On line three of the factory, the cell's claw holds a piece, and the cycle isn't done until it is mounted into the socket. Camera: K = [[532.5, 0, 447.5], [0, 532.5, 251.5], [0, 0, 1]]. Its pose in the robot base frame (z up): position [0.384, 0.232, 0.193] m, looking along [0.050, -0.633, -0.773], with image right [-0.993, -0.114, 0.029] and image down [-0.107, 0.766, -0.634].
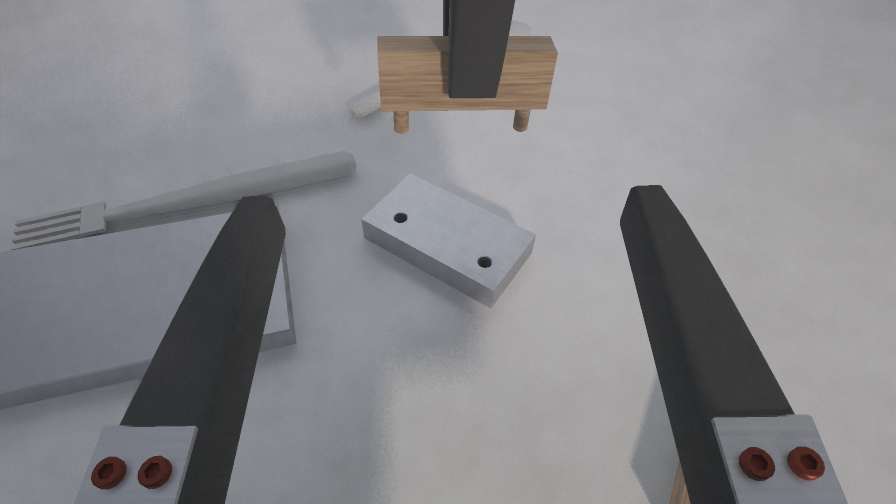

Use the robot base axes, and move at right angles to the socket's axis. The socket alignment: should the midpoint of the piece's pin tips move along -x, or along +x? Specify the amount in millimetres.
+x, 5.3 mm
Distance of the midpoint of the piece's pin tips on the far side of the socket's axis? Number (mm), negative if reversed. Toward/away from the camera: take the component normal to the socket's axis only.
+9.5
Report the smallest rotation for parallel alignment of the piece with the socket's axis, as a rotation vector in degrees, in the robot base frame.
[-3, 0, 0]
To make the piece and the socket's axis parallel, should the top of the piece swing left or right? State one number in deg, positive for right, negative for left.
-1
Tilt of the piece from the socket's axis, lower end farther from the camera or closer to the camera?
closer
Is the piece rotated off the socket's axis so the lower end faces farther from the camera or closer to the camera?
closer
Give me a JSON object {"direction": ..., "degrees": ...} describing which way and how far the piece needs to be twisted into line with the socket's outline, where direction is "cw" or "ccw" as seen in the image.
{"direction": "cw", "degrees": 38}
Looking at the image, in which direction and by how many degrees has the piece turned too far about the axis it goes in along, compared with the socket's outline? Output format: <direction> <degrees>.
counterclockwise 38
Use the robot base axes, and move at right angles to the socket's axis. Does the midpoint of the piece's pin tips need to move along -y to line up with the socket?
no
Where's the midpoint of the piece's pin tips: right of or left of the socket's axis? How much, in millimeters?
right, 6.1 mm
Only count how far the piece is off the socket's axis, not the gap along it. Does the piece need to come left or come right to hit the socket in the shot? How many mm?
Left, 6.1 mm
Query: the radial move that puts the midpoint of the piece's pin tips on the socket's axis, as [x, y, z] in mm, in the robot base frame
[5.3, 10.0, 0.0]
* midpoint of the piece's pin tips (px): (461, 129)
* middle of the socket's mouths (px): (441, 238)
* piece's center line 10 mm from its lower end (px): (462, 106)
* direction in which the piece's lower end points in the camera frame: [-0.04, 0.67, 0.74]
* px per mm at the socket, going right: 2.2
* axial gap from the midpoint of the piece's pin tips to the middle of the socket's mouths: 53.2 mm
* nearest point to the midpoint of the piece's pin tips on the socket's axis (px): (444, 144)
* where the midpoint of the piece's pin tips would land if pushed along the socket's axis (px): (455, 223)
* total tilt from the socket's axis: 3 degrees
